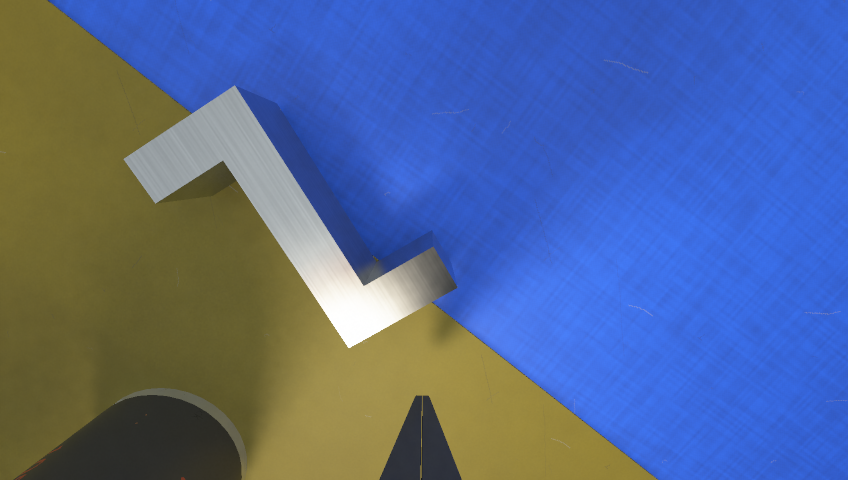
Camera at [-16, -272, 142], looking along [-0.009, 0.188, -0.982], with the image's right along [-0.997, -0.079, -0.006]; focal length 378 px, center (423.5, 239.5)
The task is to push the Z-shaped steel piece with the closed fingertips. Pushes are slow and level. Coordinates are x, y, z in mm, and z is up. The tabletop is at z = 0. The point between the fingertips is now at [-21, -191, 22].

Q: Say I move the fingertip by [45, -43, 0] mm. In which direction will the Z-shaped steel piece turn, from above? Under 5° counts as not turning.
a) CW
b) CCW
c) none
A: a

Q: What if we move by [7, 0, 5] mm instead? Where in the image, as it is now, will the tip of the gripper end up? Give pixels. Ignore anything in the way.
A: [402, 407]

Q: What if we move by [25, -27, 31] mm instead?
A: [333, 370]
